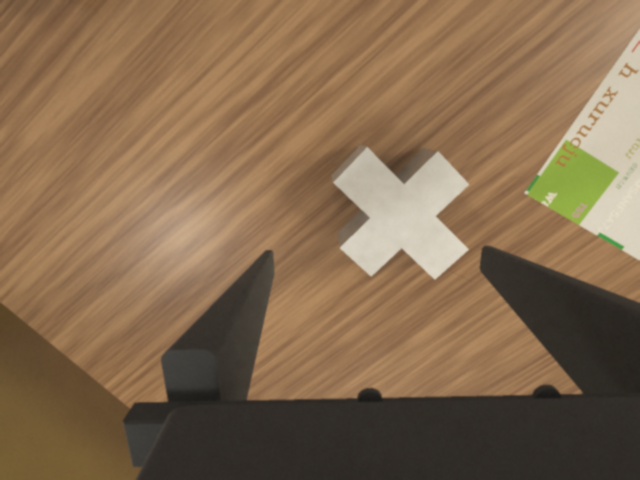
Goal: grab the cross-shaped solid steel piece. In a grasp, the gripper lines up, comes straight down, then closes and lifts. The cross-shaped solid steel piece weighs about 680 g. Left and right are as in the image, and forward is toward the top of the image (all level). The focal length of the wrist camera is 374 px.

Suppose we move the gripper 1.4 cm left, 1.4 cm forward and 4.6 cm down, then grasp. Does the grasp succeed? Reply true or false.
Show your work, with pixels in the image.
Open fingertips: [256, 209] and [424, 206]
Their height above the table: 1.5 cm
Way in: a finger hits the cross-shaped solid steel piece at [431, 220].
Answer: false

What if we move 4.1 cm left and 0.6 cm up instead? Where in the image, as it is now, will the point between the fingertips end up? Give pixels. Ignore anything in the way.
[286, 264]

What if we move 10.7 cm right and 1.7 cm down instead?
[583, 248]

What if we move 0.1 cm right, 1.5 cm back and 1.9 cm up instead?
[384, 308]

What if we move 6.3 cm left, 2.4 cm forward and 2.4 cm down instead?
[246, 197]

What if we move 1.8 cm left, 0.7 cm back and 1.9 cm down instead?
[336, 260]

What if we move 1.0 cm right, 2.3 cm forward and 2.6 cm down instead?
[391, 199]

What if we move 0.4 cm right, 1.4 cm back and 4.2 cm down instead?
[371, 257]
